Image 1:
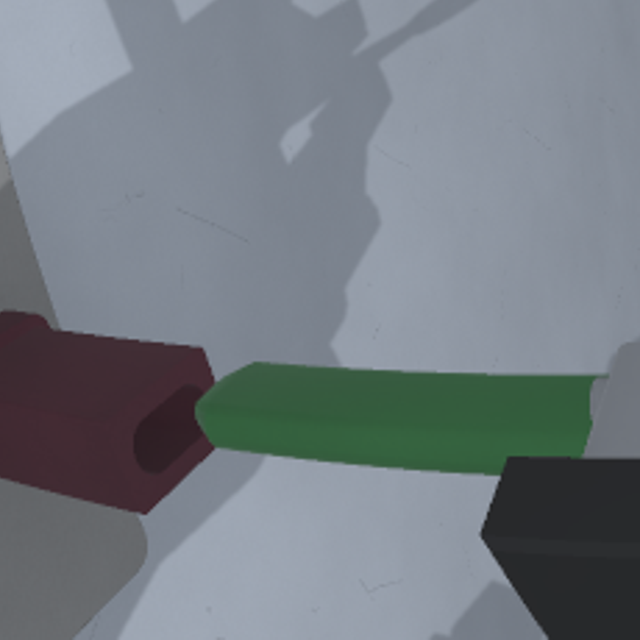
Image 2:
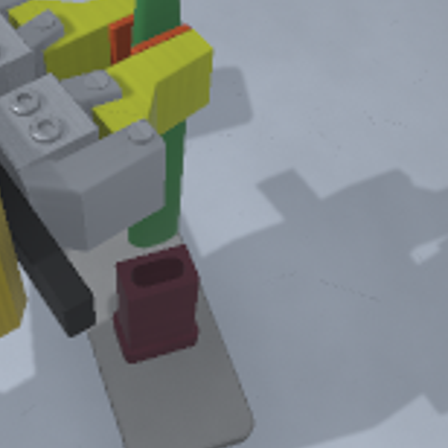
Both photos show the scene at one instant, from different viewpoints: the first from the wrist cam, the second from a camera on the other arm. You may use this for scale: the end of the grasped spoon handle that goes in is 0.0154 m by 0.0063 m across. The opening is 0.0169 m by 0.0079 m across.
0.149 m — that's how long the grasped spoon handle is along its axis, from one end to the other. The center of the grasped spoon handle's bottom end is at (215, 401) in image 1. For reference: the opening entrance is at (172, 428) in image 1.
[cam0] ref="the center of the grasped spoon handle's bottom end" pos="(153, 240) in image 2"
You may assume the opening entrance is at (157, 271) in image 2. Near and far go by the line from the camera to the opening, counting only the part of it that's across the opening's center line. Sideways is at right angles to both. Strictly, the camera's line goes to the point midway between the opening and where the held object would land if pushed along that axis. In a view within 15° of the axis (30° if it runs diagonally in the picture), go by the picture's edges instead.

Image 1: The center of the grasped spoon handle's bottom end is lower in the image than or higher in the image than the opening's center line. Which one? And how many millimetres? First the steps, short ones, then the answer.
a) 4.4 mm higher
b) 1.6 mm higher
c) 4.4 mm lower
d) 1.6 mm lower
Leading end at (215, 401), opening at (172, 428)
Gap along the axis ≈ 10.1 mm
Pushed straight in, it lands at (159, 393)
Its miss has a component of 32.5 px toward the top of the picture
Scale that way ≈ 7.45 px/mm
Offset = 32.5 / 7.45 = 4.4 mm
Answer: a

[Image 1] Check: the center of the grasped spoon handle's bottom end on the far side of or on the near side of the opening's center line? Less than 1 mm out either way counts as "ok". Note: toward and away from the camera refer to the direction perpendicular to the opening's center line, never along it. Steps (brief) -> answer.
Image 1: leading end at (215, 401), opening at (172, 428)
Image 2: leading end at (153, 240), opening at (157, 271)
Let g be the gap along the axis, d the offset away from image 1's camera, and s the offset downward in image 1
s ≈ -4.4 mm
In image 1 it looks 5.5 mm out along the axis: 0.74 g + 0.68 d + 0.01 s = 5.5
In image 2 it looks -1.7 mm across the axis (right is positive): 0.97 d - 0.24 s = -1.7
Solving: g = 10.1 mm, d = -2.8 mm
Answer: Near side

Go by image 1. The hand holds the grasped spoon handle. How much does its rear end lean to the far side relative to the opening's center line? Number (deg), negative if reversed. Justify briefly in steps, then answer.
If it were straight, the grasped spoon handle would be seen about 50° from end-on
It's seen about 50° from end-on
Its rear end leans 50 - 50 = 0°
Answer: 0

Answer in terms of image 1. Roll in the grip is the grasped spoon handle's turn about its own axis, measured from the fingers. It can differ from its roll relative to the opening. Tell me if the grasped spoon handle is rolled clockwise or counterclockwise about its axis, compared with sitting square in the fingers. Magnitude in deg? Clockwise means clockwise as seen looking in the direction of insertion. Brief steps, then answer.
Across its leading end, its midline runs from (210, 388) to (221, 413)
Square in the fingers, that would run from (209, 390) to (222, 411)
So it's rolled about 13° clockwise
Answer: 13 deg clockwise

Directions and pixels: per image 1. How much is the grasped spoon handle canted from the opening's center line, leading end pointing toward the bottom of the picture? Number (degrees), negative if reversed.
0

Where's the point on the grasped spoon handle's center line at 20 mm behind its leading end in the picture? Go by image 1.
(342, 414)

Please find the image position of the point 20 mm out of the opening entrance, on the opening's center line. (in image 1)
(288, 444)

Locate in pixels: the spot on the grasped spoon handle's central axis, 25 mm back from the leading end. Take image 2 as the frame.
(154, 191)

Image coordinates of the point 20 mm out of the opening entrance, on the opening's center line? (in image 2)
(158, 236)

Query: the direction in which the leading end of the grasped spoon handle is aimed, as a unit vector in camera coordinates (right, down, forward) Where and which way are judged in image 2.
[0.06, 0.37, 0.93]

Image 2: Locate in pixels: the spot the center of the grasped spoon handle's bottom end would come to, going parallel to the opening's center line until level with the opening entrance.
(152, 257)
